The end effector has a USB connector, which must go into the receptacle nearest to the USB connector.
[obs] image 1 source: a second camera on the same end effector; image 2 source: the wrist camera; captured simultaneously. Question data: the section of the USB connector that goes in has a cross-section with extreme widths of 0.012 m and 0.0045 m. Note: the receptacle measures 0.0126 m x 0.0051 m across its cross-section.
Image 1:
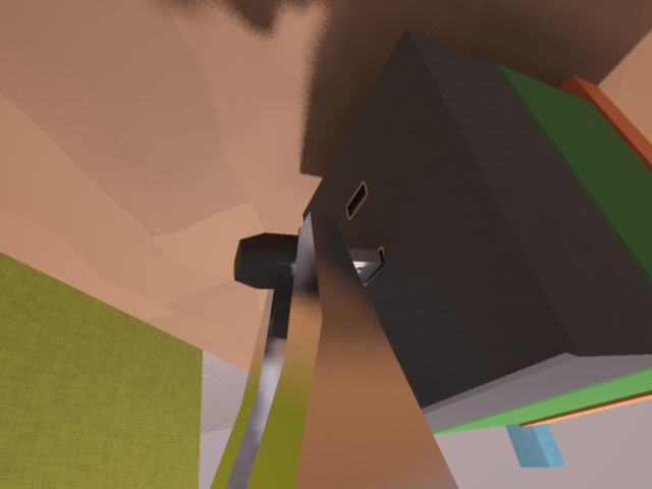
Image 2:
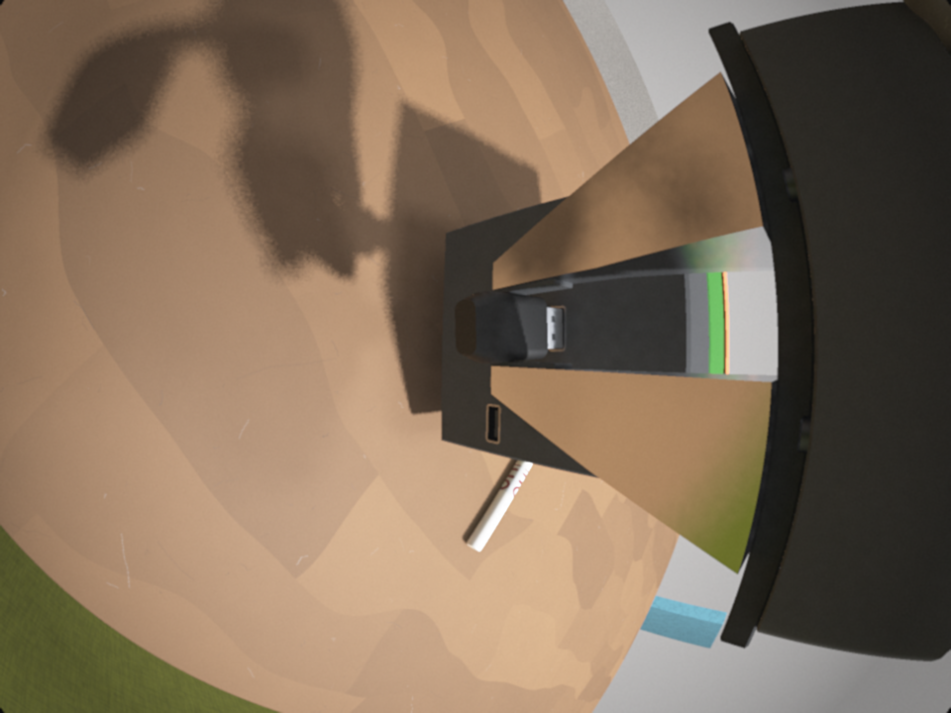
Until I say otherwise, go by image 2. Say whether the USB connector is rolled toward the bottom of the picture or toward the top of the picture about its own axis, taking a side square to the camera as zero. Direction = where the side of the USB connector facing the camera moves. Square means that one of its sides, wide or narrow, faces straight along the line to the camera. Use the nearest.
up
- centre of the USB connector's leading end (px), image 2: (556, 328)
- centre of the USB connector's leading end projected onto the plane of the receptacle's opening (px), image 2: (557, 328)
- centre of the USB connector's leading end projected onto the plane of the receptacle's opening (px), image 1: (373, 267)

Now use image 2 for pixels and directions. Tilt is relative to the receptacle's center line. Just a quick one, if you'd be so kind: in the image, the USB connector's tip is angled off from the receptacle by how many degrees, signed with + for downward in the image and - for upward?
-4°

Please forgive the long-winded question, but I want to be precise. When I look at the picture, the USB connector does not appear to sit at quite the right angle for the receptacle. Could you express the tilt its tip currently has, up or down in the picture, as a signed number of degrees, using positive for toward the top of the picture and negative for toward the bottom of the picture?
+4°
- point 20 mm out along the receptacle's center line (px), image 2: (517, 323)
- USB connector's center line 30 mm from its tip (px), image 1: (272, 262)
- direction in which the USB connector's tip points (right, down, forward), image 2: [0.70, -0.05, 0.71]
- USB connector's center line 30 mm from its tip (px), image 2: (492, 327)
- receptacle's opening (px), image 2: (557, 328)
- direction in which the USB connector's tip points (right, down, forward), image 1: [0.93, 0.07, 0.35]
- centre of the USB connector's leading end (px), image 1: (371, 267)

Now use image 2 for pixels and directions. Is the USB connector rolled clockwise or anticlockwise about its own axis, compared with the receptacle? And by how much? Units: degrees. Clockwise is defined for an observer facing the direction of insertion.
0°
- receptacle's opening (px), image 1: (373, 266)
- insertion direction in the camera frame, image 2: [0.70, 0.01, 0.72]

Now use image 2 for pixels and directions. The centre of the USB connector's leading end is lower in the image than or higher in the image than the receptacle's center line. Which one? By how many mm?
0.0 mm
